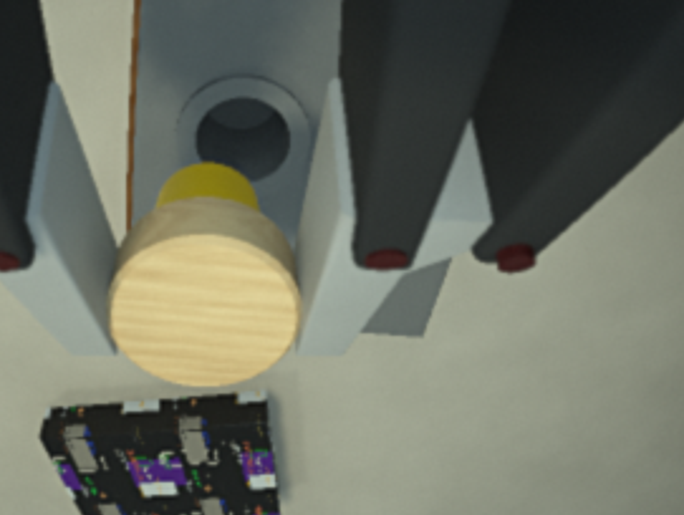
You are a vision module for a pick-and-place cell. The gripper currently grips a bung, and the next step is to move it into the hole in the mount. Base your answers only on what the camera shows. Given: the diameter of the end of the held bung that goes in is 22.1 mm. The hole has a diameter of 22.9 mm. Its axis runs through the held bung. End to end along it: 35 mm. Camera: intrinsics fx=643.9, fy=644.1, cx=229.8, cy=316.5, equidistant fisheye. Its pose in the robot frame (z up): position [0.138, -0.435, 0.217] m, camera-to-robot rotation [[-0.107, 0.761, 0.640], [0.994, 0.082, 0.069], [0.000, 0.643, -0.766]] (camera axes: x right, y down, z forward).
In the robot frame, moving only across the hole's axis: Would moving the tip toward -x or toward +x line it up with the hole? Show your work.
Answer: Move to the right ≈ 7.6 mm, along [-0.10, 1.00, 0.00]
Move away from the viewer ≈ -0.9 mm, along [1.00, 0.10, 0.00]
x: 7.6 × -0.1 + -0.9 × 1.0 = -1.7 mm
Final answer: -x
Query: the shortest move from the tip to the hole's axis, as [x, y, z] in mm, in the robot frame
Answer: [-1.6, 7.4, 0.0]
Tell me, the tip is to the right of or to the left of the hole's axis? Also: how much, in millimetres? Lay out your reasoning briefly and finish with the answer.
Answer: Tip at (207, 207), hole at (242, 141)
Gap along the axis ≈ 30.3 mm
Pushed straight in, it lands at (211, 144)
Its miss has a component of 31.6 px to the left
Scale that way ≈ 4.19 px/mm
Offset = 31.6 / 4.19 = 7.5 mm
Final answer: 7.5 mm left
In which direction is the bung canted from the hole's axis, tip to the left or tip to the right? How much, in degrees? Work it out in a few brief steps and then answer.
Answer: Tip at (207, 207)
30 mm back along its center line: (204, 301)
If it were straight, that would be at (202, 301)
The difference has a component of 2.1 px to the right
At about 6.18 px/mm, that's 2.1 / 6.18 = 0.3 mm
Its tail end leans asin(0.3 / 30) = 1° that way, so its tip points to the left
Final answer: 1° left
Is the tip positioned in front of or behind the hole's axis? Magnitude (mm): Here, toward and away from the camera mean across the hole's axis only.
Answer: 0.9 mm behind
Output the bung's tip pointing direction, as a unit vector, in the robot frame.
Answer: [0.00, -0.01, -1.00]
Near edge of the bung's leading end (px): (207, 163)
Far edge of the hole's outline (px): (241, 183)
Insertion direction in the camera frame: [0.00, -0.64, 0.77]
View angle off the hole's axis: 24°
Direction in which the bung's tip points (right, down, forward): [-0.01, -0.64, 0.77]
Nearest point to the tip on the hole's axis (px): (245, 204)
